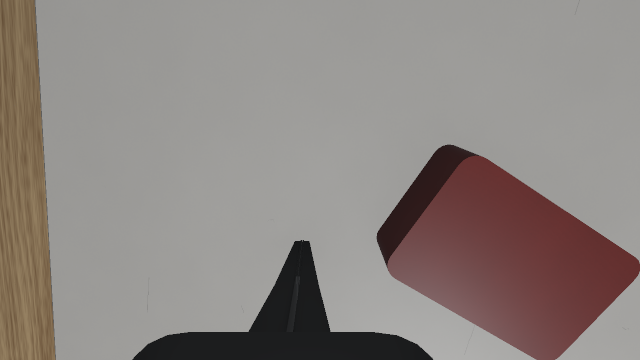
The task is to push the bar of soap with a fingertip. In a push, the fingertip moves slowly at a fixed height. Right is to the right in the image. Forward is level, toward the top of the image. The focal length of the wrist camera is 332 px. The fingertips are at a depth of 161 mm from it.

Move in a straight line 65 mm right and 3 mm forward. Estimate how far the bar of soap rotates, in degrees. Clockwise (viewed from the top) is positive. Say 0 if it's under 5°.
0
